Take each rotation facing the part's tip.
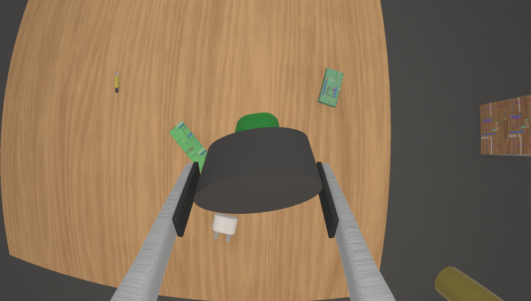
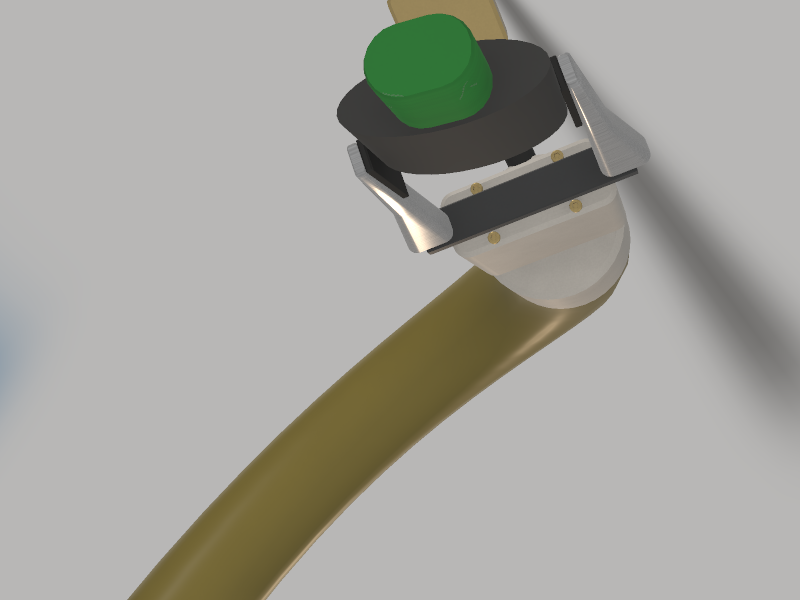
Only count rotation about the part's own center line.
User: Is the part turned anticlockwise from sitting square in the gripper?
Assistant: no

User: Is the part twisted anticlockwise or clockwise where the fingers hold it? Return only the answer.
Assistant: clockwise
